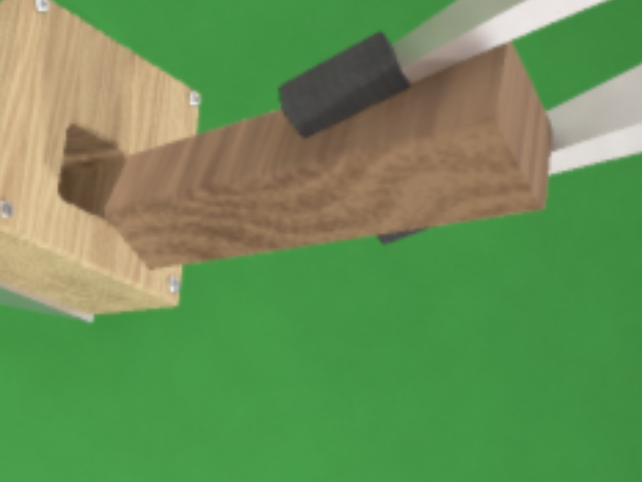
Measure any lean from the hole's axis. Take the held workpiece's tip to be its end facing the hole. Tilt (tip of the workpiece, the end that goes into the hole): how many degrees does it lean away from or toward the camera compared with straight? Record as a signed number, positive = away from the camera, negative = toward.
-5°
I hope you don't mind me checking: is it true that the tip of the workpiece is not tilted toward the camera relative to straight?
No
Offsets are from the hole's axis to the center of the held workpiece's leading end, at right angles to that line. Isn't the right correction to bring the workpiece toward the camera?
No
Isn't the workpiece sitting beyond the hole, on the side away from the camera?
No
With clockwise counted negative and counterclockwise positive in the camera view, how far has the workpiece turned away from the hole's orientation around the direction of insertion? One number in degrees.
-22°
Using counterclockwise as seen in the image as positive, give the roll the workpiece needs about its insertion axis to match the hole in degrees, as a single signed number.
22
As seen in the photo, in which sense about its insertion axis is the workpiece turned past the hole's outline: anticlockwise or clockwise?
clockwise
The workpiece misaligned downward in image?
Yes
